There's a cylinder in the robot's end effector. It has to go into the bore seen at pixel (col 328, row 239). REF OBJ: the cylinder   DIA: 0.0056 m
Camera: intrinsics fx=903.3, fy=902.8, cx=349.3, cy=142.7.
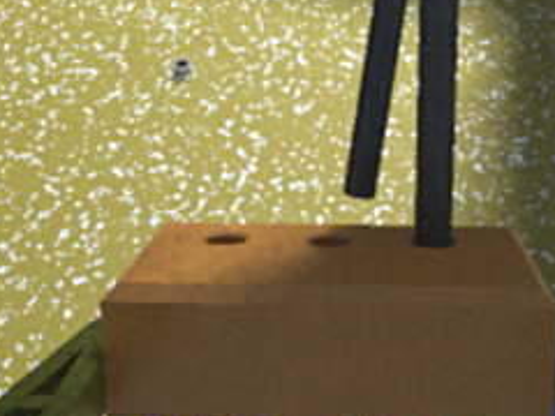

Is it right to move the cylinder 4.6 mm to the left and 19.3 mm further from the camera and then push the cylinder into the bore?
Not yet. That move goes the wrong way. Swing the cylinder's tail end 9 deg to the left and 5 deg nearer to the camera, pivoting on its leading end. Move the cylinder 4.6 mm to the left and 19.3 mm nearer to the camera. Then push it straight in.
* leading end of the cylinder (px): (358, 196)
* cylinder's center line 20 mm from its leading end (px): (377, 78)
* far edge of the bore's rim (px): (329, 233)
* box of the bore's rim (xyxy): [307, 233, 349, 245]
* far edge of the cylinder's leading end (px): (358, 193)
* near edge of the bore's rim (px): (328, 245)
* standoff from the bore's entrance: 1.4 mm
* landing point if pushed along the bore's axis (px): (358, 204)
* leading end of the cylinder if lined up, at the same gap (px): (328, 230)
